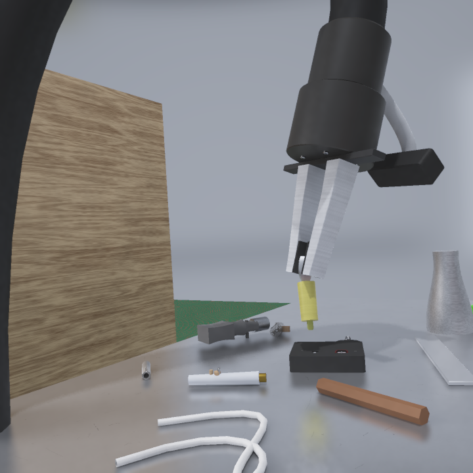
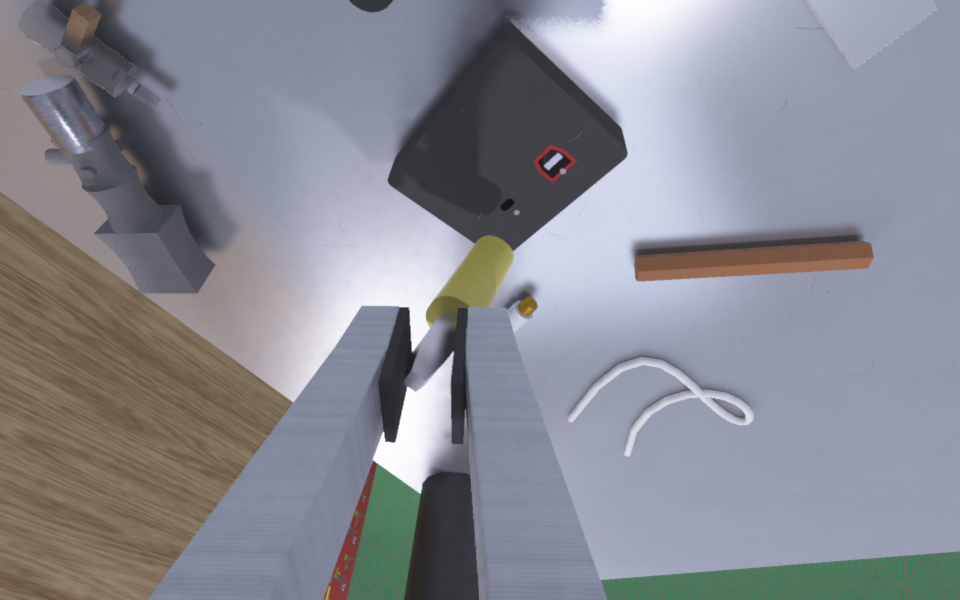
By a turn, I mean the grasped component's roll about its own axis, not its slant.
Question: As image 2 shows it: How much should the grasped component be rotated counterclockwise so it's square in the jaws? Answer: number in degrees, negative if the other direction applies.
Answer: 30
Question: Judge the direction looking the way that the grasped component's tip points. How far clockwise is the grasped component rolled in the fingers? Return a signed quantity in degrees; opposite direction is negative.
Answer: 30
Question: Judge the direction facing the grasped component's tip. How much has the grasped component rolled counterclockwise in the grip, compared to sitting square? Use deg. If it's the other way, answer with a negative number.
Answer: 30
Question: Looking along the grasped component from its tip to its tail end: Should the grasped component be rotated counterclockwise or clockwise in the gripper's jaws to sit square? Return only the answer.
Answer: clockwise
